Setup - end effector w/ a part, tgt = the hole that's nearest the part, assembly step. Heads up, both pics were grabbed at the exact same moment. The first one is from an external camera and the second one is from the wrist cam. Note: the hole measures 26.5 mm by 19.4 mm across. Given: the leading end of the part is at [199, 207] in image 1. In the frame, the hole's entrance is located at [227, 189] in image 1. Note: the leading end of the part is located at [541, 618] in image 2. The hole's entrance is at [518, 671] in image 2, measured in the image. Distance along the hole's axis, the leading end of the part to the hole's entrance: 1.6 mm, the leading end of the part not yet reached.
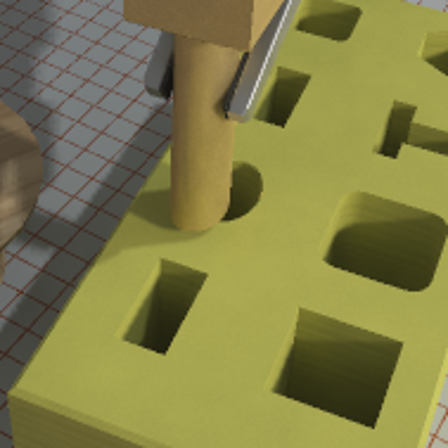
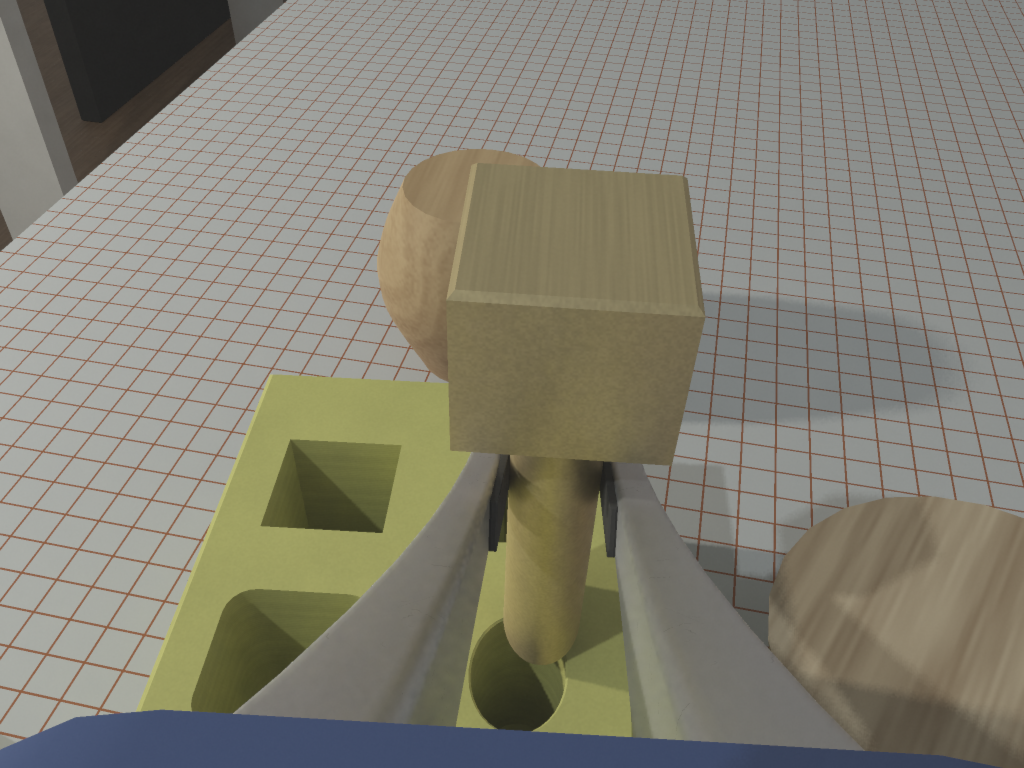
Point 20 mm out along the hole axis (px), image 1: [231, 139]
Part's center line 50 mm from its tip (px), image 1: [207, 65]
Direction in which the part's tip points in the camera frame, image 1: [-0.03, 0.77, 0.64]
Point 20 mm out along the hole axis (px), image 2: [519, 613]
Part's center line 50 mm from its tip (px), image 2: [556, 461]
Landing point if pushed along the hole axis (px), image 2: [541, 622]
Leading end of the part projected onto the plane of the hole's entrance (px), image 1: [199, 211]

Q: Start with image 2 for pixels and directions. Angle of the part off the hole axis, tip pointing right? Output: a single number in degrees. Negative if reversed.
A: -1

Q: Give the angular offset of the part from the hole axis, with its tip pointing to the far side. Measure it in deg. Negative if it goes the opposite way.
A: 2

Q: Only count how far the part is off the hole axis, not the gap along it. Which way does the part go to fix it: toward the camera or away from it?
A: Toward the camera, 12 mm.

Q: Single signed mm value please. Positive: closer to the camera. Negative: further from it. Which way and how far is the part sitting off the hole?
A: -12

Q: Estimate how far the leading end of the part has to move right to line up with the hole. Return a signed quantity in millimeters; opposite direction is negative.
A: -4

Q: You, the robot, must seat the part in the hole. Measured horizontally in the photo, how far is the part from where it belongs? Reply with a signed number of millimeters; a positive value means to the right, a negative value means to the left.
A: +4 mm

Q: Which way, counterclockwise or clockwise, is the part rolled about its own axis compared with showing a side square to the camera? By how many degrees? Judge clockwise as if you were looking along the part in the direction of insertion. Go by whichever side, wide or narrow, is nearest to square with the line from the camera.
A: Counterclockwise, 2°

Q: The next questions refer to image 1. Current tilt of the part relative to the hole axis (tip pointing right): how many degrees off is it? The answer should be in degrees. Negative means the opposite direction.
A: 0
